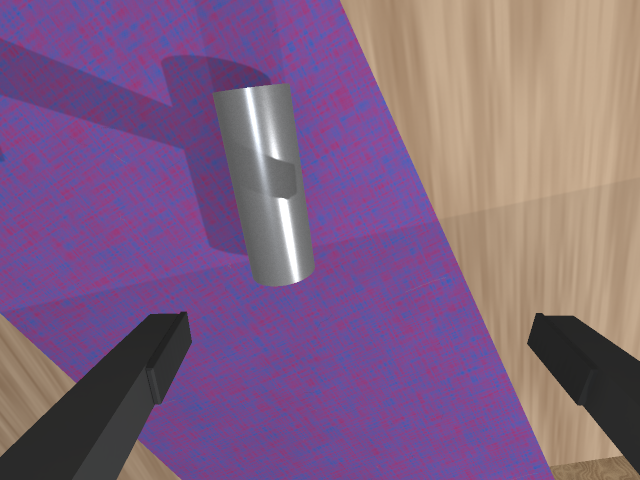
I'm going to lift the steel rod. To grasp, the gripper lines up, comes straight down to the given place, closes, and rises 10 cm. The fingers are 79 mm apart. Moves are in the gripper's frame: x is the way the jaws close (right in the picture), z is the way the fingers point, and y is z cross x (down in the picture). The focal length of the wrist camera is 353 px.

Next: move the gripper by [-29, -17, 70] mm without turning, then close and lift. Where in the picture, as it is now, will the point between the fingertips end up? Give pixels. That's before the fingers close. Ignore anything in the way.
[269, 181]

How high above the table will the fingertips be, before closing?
8 mm

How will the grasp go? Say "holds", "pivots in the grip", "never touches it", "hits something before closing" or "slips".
holds

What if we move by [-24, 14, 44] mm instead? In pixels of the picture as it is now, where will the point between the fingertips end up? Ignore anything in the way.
[278, 283]

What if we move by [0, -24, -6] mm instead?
[370, 240]

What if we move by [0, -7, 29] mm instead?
[351, 249]

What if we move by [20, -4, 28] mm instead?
[417, 258]
